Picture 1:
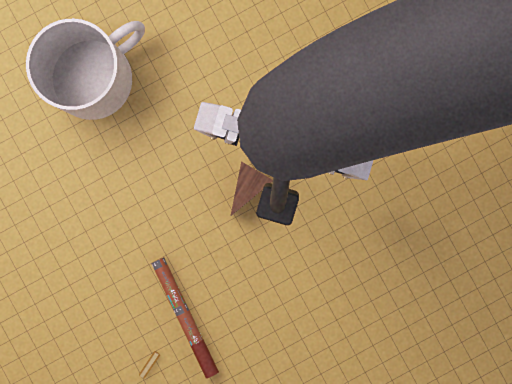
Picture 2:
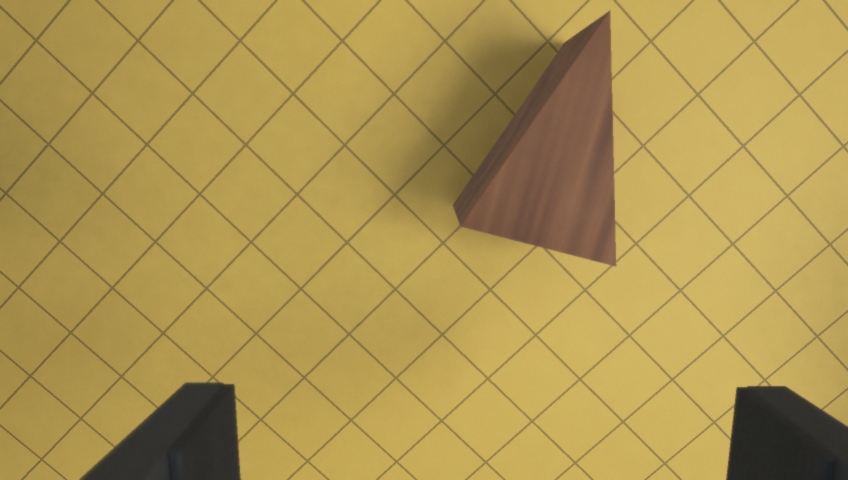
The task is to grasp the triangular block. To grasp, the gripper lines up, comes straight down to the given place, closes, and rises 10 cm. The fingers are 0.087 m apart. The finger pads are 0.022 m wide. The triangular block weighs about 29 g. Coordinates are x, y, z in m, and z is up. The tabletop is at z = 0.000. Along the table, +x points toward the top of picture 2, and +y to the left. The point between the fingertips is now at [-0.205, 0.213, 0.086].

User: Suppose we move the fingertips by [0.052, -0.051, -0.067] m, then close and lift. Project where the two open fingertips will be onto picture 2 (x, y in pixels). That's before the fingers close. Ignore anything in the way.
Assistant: [489, 141] and [802, 142]

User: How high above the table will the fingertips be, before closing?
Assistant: 0.019 m

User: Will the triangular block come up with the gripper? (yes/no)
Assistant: no

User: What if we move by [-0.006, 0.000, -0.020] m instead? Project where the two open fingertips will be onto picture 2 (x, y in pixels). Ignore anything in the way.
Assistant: [272, 415] and [675, 417]

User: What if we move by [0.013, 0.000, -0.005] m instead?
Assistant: [241, 361] and [719, 364]

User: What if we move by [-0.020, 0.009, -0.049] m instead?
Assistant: [272, 412] and [591, 414]

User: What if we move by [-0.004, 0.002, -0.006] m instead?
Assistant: [240, 443] and [697, 446]

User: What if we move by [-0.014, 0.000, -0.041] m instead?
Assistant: [296, 404] and [636, 406]
